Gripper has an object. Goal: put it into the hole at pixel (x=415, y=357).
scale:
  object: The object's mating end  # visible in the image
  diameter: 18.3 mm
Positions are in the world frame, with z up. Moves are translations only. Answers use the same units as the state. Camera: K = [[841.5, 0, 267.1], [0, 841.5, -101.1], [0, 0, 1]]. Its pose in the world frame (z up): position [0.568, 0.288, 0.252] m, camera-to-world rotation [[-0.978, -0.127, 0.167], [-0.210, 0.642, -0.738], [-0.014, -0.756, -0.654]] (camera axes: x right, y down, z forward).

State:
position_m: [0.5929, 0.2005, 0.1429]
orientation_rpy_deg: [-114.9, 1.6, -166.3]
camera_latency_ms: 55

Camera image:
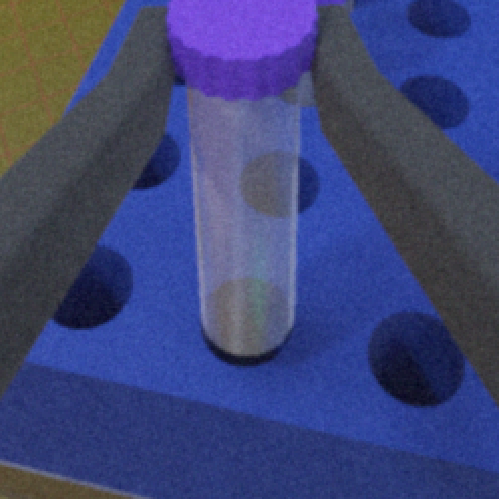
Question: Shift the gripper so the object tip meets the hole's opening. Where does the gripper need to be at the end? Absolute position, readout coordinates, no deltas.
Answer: [0.5589, 0.1977, 0.1327]
